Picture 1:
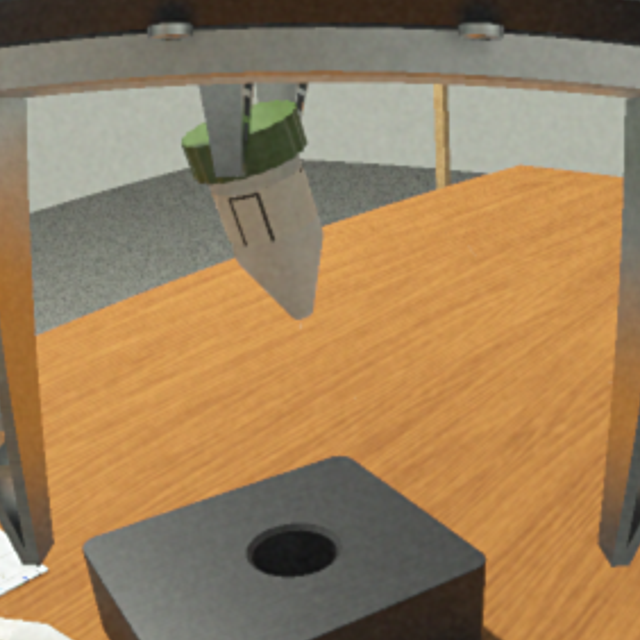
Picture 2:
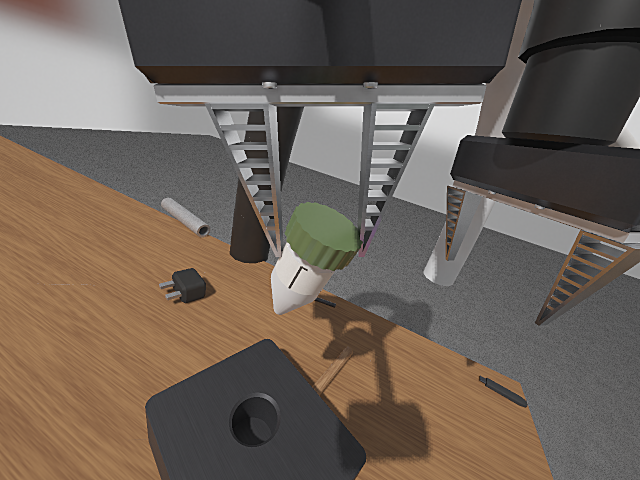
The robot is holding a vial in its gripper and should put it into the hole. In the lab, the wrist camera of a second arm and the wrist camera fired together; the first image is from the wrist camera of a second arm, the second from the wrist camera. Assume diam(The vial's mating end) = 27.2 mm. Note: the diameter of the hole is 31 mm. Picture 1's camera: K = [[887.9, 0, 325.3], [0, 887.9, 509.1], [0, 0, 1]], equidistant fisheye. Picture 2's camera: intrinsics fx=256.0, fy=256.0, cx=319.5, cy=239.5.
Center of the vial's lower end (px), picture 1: [302, 314]
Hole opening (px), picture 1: [294, 549]
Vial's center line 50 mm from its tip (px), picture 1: [253, 168]
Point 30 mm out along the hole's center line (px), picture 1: [286, 476]
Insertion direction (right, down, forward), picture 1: [0.06, 0.85, 0.52]
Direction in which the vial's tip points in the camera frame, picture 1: [0.27, 0.72, 0.64]
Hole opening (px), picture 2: [255, 417]
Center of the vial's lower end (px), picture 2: [279, 309]
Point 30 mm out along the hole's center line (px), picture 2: [261, 390]
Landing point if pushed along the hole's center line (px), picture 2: [259, 402]
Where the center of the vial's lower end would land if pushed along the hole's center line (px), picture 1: [321, 551]

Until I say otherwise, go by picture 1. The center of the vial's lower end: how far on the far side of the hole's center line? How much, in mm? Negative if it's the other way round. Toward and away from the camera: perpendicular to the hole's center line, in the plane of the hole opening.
-3.5

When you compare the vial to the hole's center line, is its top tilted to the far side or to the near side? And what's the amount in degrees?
Near side, 9°

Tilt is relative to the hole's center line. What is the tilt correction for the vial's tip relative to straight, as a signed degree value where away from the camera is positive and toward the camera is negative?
-9°

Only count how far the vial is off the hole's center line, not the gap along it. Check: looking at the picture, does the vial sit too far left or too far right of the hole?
Too far right

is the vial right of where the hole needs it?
yes

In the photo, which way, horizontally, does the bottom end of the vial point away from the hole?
Right
